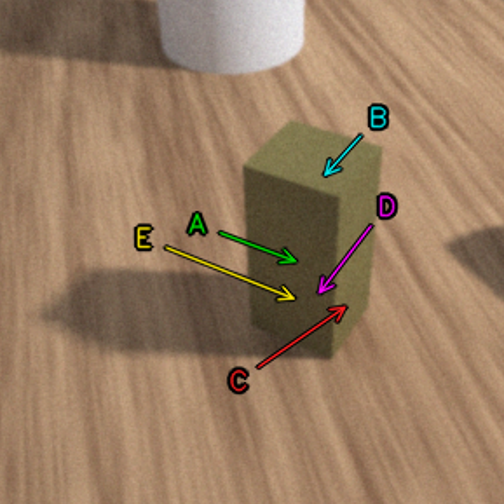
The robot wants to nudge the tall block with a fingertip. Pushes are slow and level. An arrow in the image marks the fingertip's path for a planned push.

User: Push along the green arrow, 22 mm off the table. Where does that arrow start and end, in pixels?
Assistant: From (220, 232) to (294, 261)

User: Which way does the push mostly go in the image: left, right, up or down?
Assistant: right

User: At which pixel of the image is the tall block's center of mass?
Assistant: (311, 243)

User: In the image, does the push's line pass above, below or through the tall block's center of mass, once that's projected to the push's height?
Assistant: Through it

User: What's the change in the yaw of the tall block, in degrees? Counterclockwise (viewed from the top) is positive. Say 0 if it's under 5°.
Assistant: 0
